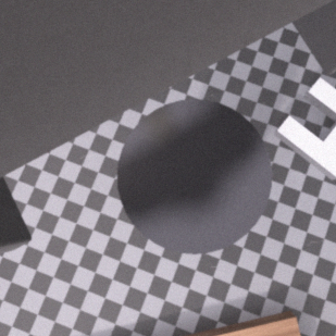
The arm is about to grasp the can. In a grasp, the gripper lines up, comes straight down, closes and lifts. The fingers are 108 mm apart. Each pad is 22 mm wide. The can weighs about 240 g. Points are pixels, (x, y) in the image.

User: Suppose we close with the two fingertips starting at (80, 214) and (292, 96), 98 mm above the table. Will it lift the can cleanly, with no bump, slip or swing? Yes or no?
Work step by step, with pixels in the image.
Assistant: Way in: clear.
The fingers overlap it by 36 mm from their tips.
Width at the pads: 53 mm
Once gripped, the pads press on it about 5° from head-on.
Weight: about 240 g
Center of mass: (197, 184), 12 mm horizontally from the middle of where it's gripped
The pads can hold that.
Answer: Yes
